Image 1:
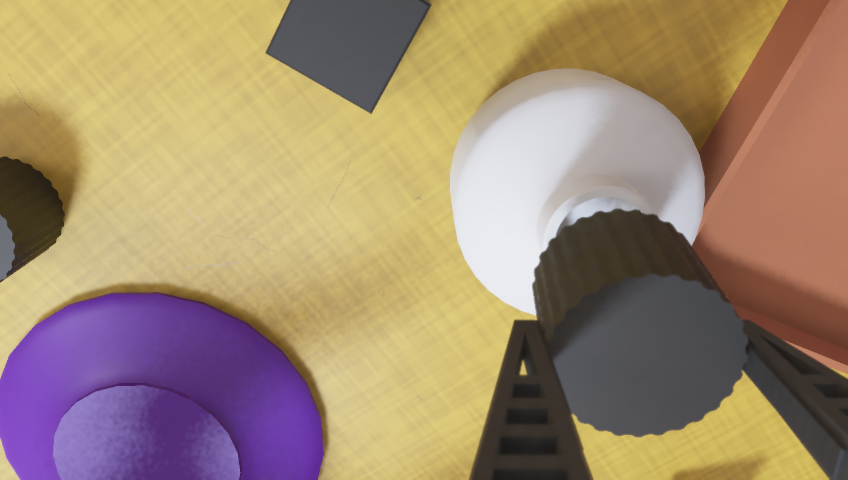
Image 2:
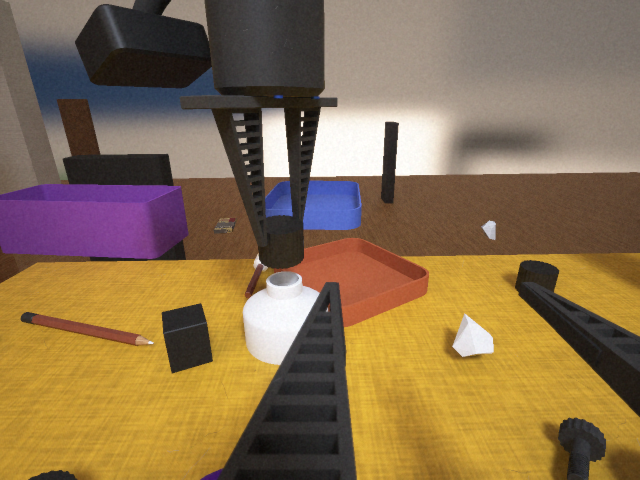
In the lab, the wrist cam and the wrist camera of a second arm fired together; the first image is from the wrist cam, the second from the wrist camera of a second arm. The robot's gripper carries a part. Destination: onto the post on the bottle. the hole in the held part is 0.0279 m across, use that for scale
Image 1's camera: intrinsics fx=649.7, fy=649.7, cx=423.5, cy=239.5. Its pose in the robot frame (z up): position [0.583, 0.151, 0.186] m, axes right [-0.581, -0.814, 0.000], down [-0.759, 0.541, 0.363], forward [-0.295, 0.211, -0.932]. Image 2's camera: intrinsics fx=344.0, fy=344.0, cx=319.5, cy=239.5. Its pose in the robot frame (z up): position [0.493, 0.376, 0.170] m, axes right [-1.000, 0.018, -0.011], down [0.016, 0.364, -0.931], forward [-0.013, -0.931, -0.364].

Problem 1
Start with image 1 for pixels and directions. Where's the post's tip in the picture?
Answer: (602, 243)
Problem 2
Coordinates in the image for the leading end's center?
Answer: (613, 283)
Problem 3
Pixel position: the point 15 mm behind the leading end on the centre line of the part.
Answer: (630, 324)
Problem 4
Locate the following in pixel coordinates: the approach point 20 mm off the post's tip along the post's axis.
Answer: (628, 280)
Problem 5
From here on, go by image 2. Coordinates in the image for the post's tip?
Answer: (284, 279)
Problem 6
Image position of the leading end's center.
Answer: (281, 257)
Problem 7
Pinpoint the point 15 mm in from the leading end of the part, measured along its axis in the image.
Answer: (280, 238)
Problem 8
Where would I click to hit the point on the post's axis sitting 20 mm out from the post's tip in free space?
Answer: (282, 254)
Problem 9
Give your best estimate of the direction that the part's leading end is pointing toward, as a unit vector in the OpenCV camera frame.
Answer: [-0.01, 0.89, 0.45]
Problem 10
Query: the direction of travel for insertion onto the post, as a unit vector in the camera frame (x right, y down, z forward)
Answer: [0.01, 0.93, 0.36]
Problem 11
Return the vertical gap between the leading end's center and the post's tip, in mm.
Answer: 18.9 mm
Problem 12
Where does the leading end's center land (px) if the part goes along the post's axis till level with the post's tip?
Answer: (282, 280)
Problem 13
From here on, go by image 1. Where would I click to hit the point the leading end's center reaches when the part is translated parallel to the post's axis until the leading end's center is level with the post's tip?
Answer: (590, 247)
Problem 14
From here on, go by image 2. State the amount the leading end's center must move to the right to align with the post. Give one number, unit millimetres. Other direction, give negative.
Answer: +1.0
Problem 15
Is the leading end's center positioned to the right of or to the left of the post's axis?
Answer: left
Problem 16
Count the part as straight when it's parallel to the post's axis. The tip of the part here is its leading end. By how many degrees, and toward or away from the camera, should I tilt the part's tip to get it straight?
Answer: 6 degrees, toward the camera.
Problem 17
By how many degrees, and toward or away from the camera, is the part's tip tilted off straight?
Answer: 6 degrees, away from the camera.
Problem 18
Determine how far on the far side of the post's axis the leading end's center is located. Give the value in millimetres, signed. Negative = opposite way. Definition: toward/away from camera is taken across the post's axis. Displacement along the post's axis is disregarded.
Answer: -2.6
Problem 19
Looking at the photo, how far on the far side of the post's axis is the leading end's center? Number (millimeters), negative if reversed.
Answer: -2.6
